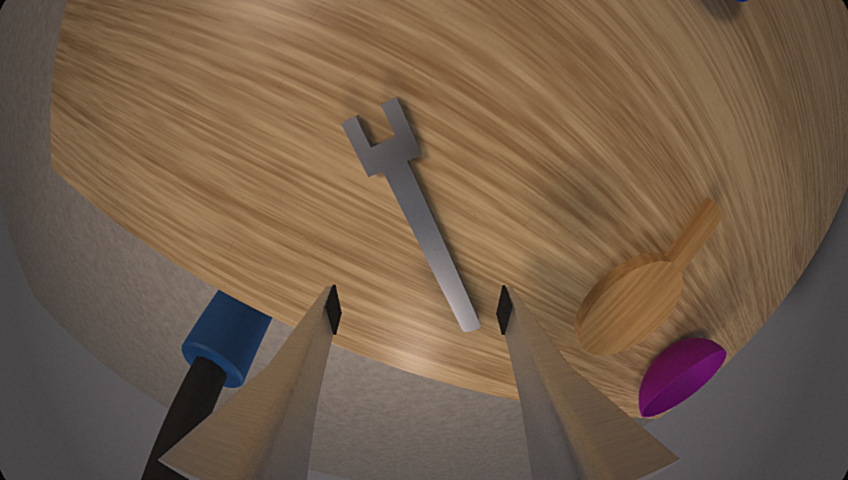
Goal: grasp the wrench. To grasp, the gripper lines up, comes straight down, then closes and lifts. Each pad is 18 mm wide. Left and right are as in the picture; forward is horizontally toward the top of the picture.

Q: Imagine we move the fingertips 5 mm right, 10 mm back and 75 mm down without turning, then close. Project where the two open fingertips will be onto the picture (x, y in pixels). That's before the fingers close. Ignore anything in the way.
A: (372, 233) and (479, 234)

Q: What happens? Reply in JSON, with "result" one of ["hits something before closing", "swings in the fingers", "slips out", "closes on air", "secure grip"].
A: {"result": "secure grip"}
